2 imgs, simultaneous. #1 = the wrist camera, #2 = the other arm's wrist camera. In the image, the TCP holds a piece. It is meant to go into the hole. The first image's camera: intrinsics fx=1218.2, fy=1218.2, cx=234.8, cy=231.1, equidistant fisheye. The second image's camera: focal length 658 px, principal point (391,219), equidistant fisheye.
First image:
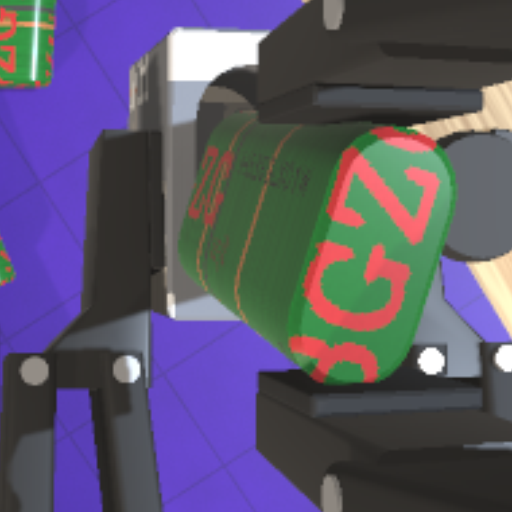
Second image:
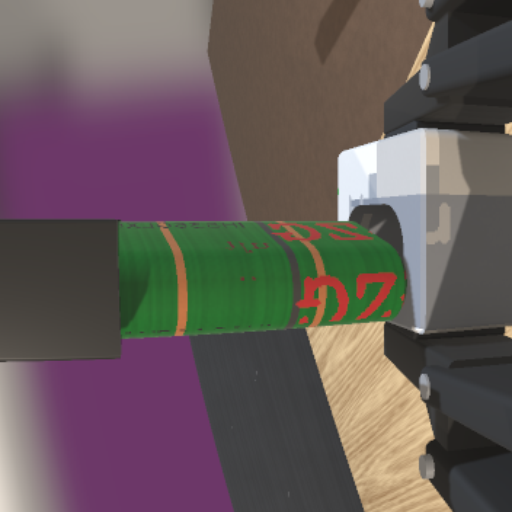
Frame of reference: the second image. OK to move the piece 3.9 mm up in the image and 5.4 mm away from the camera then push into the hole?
Not yet. Tilt the piece's back end 7° away from the camera, pivoting on its tip. Turn it 16° counterclockwise, as seen from its back end. Then make that move, and guide it straight in.
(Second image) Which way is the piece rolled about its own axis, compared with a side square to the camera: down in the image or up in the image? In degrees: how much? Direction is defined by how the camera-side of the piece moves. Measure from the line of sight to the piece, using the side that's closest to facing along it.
Down, 21°
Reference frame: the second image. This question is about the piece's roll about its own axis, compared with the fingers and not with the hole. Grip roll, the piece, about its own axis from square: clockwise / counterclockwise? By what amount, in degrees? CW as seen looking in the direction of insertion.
Clockwise, 16°
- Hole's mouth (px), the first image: (253,167)
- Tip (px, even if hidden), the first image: (235,200)
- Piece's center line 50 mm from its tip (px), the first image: (326,238)
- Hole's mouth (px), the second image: (371,250)
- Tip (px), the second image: (372,268)
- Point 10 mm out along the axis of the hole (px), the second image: (327,251)
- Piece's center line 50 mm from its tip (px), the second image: (128,276)
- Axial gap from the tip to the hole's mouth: 1.8 mm
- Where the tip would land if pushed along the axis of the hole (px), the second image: (380,268)
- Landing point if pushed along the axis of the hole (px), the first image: (233,200)
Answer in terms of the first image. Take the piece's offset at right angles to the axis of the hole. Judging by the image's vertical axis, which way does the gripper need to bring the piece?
Up
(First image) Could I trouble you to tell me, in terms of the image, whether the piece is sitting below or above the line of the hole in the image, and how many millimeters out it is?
Below, 5.6 mm
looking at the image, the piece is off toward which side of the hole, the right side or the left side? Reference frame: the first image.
the left side
